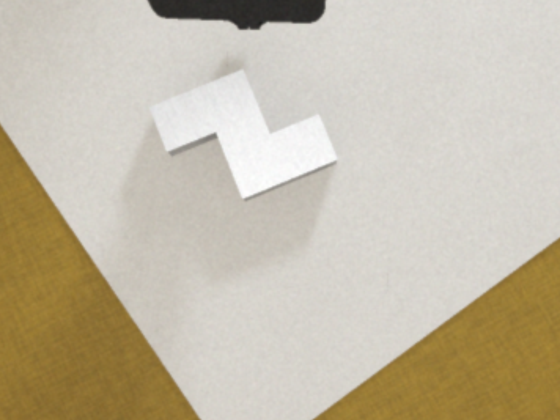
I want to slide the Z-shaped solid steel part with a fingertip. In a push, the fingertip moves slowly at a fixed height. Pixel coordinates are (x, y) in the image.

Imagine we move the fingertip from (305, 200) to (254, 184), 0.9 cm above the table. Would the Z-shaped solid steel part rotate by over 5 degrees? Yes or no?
Yes

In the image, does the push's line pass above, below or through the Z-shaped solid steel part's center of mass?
Below it

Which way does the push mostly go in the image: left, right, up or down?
left
